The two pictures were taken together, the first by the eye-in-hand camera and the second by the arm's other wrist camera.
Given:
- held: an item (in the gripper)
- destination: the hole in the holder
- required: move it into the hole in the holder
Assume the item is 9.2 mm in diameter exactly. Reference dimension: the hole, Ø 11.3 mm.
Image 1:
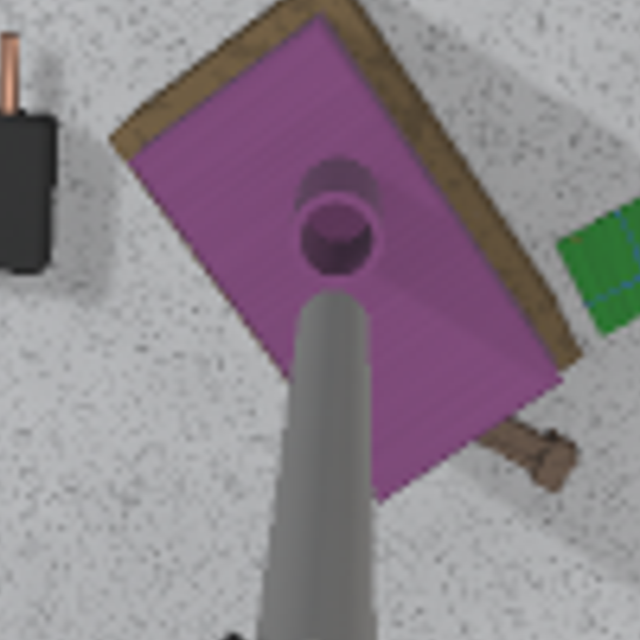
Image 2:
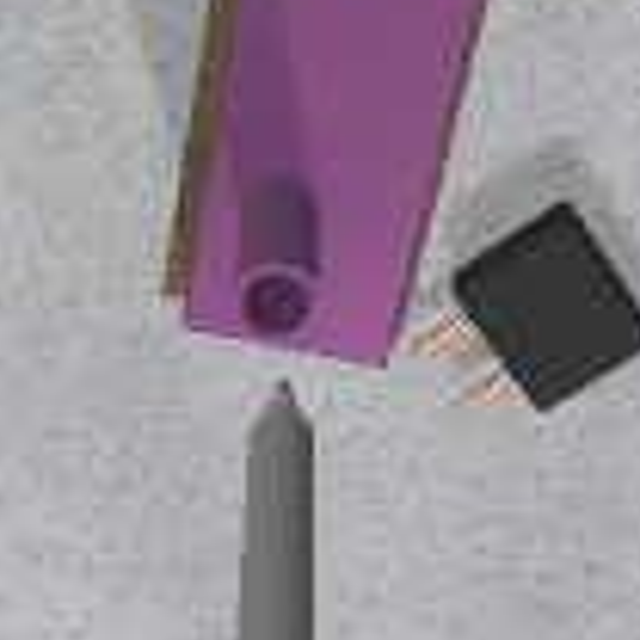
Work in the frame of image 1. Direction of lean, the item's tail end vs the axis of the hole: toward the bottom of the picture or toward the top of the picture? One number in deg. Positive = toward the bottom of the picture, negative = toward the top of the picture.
0
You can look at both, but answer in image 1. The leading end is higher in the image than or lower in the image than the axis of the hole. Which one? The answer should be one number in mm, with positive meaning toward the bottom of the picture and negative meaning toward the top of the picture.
2.4
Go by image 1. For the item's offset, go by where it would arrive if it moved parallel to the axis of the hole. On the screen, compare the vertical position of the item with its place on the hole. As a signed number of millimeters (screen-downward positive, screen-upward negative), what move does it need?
-2.4 mm
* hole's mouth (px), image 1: (336, 240)
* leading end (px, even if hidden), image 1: (334, 297)
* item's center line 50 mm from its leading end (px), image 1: (329, 392)
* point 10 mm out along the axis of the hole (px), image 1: (335, 252)
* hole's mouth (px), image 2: (276, 304)
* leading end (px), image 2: (283, 379)
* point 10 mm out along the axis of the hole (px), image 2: (275, 331)
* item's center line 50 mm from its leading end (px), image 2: (277, 564)
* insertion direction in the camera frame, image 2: [-0.01, -0.59, 0.81]
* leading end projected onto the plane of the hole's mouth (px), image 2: (286, 294)
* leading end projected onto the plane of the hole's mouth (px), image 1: (337, 255)
